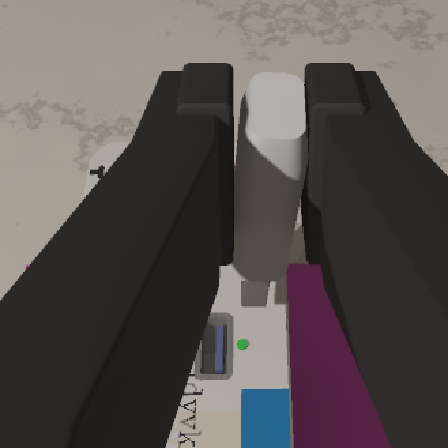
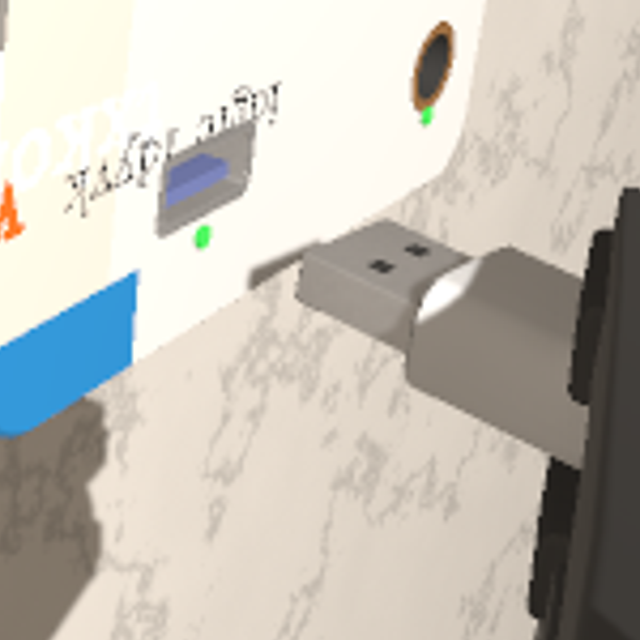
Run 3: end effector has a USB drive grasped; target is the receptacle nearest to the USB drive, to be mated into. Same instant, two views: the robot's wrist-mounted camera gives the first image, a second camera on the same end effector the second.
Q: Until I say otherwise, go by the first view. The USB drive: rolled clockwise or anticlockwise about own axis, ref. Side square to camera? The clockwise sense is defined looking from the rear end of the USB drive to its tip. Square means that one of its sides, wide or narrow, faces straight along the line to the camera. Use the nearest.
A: Anticlockwise
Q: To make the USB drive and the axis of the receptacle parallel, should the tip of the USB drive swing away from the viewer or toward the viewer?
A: Toward
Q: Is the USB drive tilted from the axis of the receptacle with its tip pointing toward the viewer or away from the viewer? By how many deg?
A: Away, 8°
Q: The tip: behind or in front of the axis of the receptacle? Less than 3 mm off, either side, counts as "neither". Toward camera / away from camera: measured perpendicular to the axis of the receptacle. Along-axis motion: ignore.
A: Behind
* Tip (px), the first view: (253, 278)
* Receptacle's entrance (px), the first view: (214, 345)
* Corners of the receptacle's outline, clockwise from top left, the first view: (202, 317), (227, 317), (226, 374), (200, 374)
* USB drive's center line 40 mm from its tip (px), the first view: (271, 146)
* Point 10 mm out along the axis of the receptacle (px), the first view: (212, 313)
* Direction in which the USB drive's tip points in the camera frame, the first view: [-0.08, 0.60, 0.79]
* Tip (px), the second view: (339, 257)
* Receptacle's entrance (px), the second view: (207, 176)
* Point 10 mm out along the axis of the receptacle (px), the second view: (314, 210)
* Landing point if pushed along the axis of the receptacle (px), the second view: (252, 228)
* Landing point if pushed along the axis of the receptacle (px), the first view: (253, 305)
